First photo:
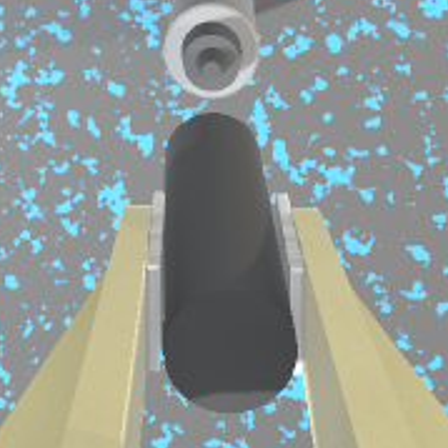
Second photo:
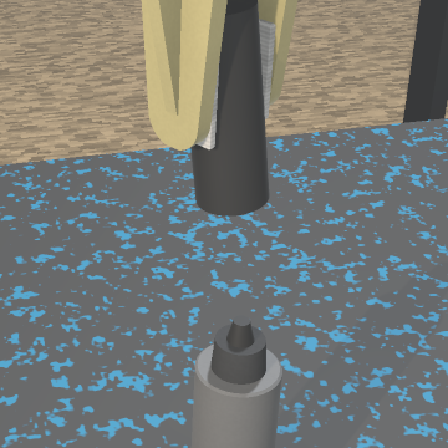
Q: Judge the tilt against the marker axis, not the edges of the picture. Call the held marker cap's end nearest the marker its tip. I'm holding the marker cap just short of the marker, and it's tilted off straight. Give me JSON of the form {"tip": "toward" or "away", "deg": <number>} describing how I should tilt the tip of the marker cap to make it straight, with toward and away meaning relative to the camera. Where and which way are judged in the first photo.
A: {"tip": "away", "deg": 6.5}
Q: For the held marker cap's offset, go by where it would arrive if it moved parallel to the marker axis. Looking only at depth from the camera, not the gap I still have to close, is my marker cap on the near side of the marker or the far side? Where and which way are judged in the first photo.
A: It's on the far side.
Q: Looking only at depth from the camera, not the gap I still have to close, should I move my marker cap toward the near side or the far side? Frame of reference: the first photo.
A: Toward the near side.
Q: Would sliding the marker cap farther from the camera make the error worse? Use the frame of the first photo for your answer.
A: Yes
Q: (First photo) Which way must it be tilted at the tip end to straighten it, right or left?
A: right
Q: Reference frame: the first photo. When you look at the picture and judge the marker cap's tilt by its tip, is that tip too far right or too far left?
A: The tip is too far left.
